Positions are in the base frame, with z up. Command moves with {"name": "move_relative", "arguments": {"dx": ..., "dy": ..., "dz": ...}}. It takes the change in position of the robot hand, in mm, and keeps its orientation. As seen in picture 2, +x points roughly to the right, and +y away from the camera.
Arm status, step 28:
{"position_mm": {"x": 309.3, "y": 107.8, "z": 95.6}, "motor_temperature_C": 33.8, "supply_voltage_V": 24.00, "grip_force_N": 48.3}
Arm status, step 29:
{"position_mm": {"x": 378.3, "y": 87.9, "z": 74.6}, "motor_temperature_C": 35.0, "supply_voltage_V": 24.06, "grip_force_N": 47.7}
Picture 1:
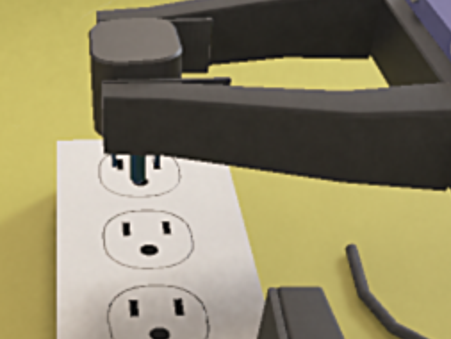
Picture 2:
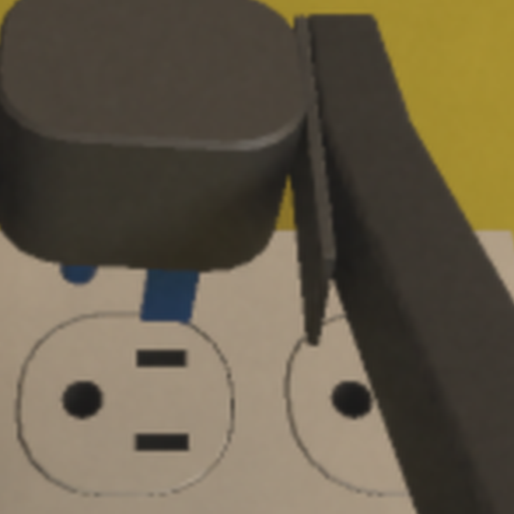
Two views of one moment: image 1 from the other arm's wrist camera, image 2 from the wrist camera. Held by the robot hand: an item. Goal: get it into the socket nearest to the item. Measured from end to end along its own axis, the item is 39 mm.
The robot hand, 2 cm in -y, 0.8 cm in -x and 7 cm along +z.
{"name": "move_relative", "arguments": {"dx": -8.0, "dy": -20.0, "dz": 70.0}}
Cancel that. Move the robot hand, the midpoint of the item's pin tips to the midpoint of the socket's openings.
{"name": "move_relative", "arguments": {"dx": -0.1, "dy": -4.0, "dz": -25.1}}
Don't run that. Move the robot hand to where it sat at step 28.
{"name": "move_relative", "arguments": {"dx": -69.0, "dy": 19.9, "dz": 21.0}}
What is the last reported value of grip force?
47.7 N
